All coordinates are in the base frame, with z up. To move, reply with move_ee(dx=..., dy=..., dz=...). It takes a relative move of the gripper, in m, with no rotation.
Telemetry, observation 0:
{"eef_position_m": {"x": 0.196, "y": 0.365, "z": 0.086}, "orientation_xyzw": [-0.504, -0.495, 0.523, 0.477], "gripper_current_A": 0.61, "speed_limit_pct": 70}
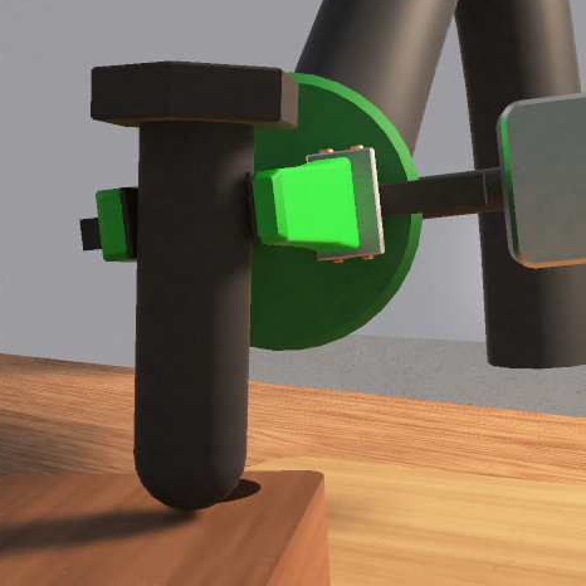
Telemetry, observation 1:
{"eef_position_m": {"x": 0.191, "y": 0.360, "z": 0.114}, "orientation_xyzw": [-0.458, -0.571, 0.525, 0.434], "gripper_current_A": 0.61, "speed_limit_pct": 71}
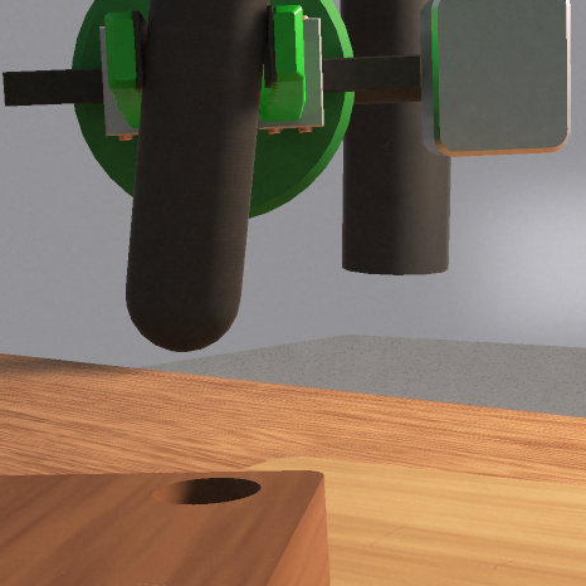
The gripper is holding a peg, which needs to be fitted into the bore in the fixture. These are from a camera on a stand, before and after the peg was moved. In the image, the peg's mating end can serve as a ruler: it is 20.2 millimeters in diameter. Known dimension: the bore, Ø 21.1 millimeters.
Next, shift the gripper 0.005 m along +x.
move_ee(dx=0.005, dy=0.000, dz=0.000)
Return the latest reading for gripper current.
0.61 A
